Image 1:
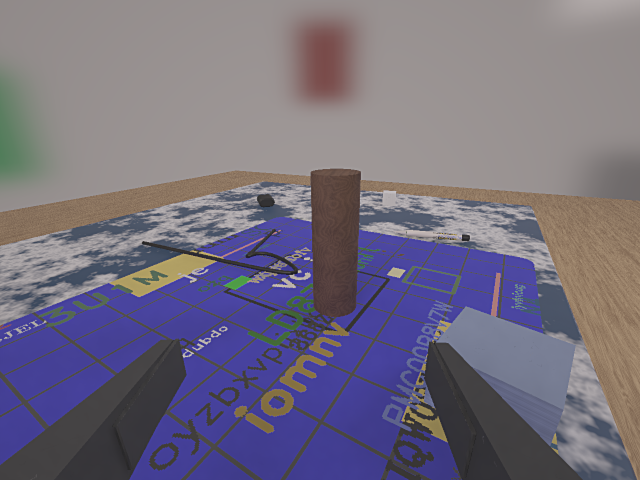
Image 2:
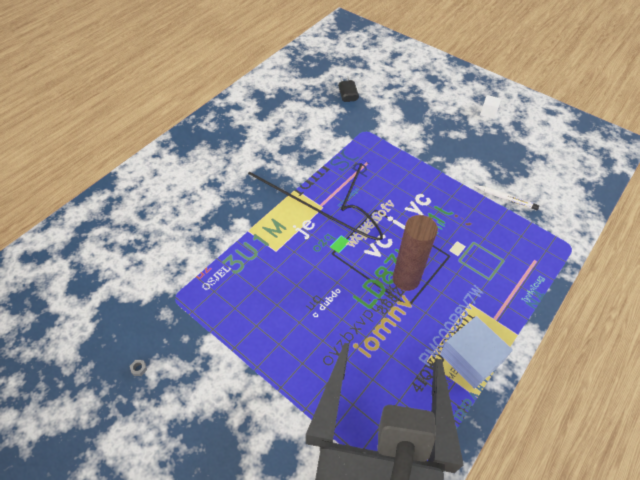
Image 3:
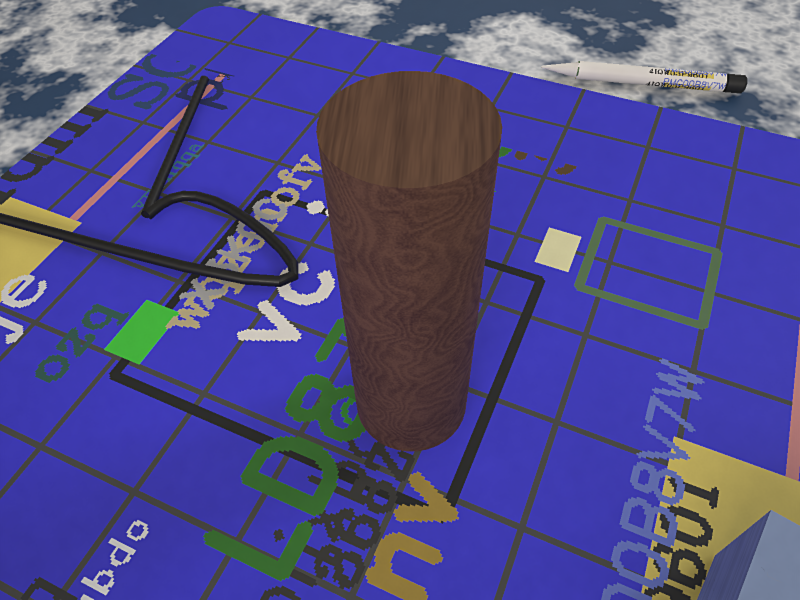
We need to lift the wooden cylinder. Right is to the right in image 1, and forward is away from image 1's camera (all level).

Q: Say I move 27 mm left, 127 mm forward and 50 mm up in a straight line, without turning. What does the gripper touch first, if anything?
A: The wooden cylinder
